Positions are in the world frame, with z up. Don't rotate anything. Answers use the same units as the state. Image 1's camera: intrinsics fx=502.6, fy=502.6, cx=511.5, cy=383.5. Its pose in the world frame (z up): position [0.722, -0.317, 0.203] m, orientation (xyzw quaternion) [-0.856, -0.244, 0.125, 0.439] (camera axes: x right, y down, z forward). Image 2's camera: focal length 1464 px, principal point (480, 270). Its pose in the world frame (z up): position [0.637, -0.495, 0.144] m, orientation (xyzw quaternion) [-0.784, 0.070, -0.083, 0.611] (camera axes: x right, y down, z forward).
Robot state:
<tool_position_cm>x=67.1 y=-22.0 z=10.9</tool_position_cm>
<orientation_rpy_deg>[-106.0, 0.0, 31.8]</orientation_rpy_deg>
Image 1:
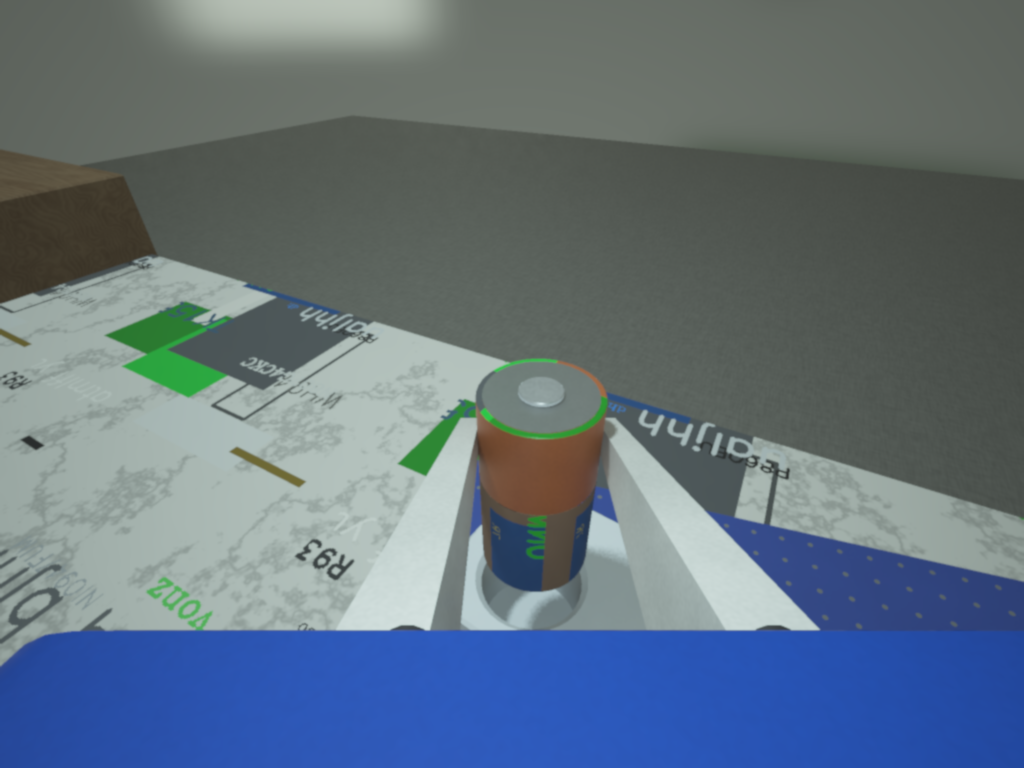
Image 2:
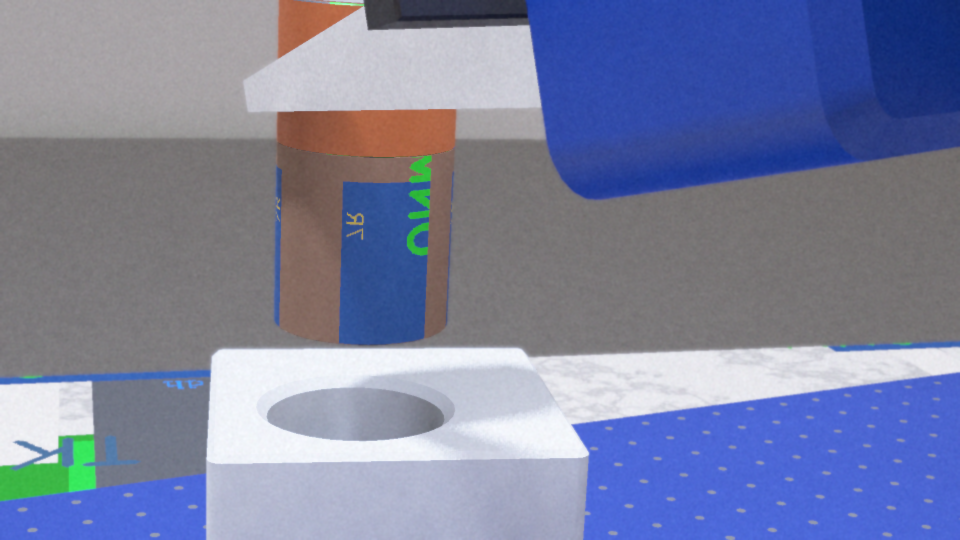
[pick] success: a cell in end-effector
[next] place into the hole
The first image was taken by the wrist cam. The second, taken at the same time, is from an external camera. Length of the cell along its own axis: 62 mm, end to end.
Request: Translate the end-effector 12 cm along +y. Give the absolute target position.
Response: x=67.1 y=-10.0 z=10.9
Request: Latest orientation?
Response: [-106.0, 0.0, 31.8]
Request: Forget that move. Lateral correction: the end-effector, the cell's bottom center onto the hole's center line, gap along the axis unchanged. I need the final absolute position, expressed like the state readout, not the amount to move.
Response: x=67.1 y=-22.0 z=10.9
